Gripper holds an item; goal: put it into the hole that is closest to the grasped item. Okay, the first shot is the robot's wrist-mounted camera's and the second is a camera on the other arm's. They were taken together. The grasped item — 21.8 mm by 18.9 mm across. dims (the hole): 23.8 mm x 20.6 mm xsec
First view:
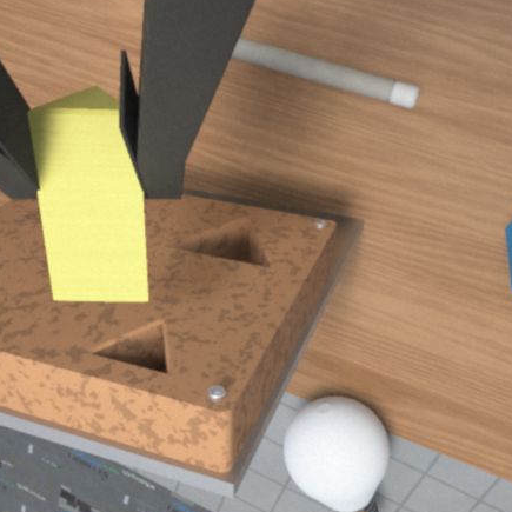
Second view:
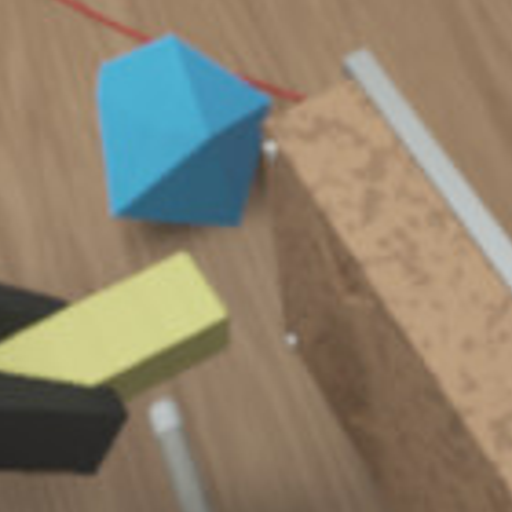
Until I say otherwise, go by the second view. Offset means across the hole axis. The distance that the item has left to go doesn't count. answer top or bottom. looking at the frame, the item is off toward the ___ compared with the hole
top
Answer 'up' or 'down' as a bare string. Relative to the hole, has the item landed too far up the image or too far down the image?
up
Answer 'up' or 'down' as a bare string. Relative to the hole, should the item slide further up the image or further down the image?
down
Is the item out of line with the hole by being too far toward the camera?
Yes
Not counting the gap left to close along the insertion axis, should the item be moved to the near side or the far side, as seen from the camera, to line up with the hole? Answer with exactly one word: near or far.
far
